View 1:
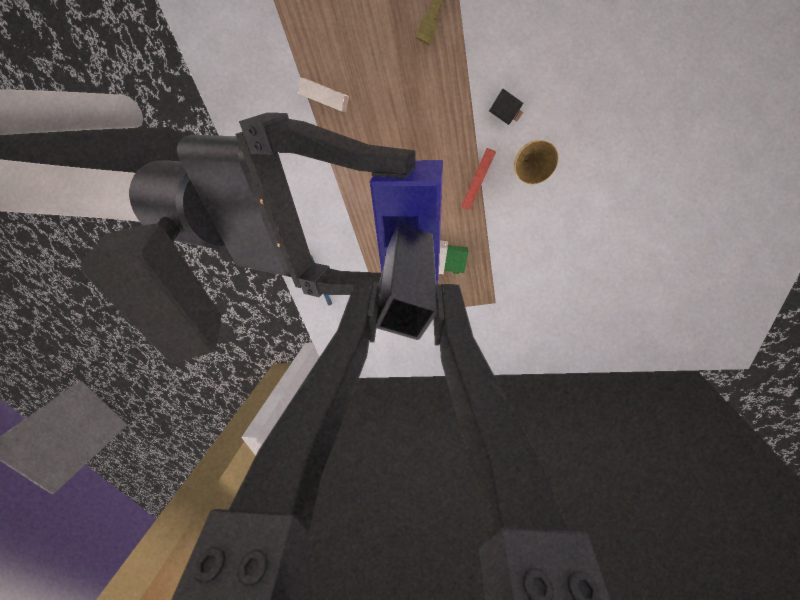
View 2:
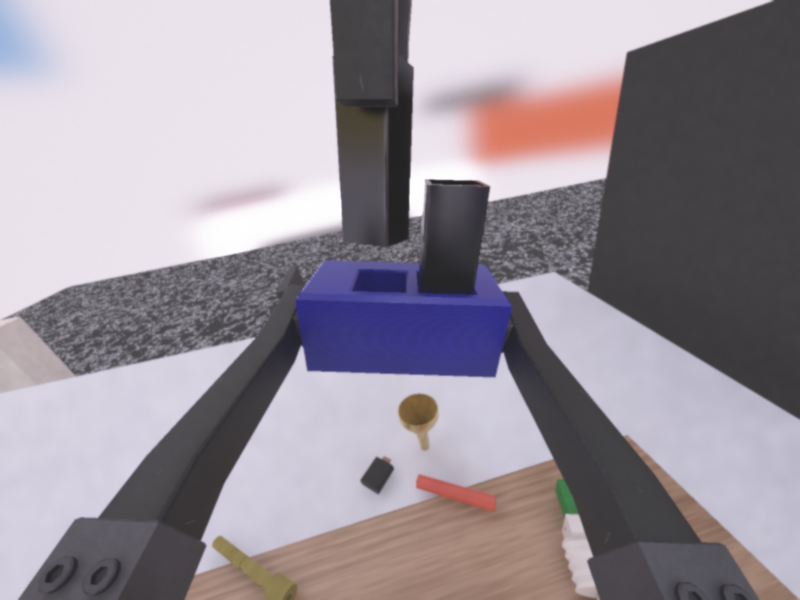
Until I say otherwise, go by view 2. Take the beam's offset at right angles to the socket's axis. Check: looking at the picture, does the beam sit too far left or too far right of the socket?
Too far left
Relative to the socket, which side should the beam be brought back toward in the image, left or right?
Right
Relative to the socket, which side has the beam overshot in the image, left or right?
Left
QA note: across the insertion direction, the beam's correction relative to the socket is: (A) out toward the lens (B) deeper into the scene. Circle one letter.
A
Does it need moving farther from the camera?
No.
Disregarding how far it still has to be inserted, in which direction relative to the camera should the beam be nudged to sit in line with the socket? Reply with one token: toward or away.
toward
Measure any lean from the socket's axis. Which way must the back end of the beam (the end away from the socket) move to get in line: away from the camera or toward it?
Toward it
